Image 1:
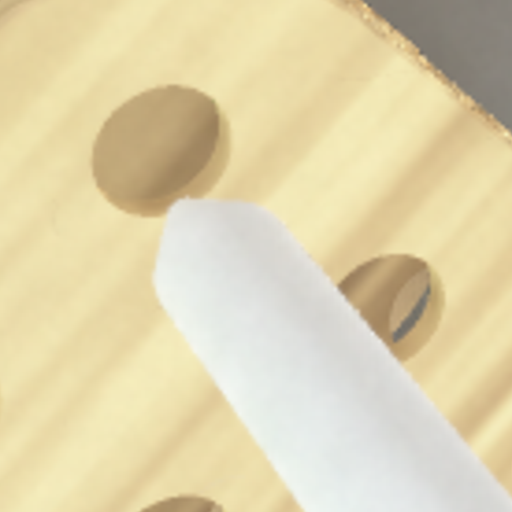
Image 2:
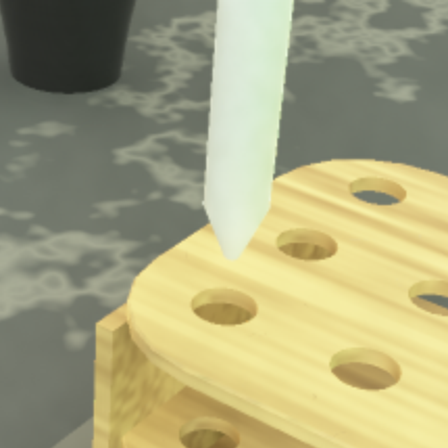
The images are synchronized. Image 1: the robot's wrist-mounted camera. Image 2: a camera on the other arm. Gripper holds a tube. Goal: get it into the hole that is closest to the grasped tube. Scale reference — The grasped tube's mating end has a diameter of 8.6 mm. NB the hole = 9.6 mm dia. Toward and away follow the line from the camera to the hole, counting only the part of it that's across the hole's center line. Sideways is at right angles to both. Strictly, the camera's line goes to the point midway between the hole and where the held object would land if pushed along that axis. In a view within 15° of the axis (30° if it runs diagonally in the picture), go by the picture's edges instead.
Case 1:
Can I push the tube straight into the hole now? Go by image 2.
No. Tilt the tube's tail end 2 degrees away from the camera, pivoting on its tip. Move the tube 2 mm away from the camera. Then push it straight in.
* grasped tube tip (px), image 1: [184, 213]
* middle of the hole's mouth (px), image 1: [162, 151]
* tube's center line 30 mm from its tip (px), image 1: [360, 445]
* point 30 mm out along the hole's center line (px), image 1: [343, 369]
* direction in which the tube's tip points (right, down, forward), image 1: [-0.48, -0.37, 0.80]
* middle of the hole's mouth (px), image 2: [224, 306]
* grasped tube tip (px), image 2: [231, 255]
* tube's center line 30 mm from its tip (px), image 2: [252, 34]
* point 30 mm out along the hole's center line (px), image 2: [247, 100]
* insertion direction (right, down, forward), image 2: [-0.04, 0.74, 0.68]
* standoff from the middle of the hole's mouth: 9 mm
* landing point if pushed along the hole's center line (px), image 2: [225, 313]
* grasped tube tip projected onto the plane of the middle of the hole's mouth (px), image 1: [135, 153]
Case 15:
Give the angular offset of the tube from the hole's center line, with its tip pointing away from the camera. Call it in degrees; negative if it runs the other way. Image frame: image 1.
+2
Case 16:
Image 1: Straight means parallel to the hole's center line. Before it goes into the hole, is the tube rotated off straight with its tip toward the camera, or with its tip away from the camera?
It's rotated with its tip away from the camera.
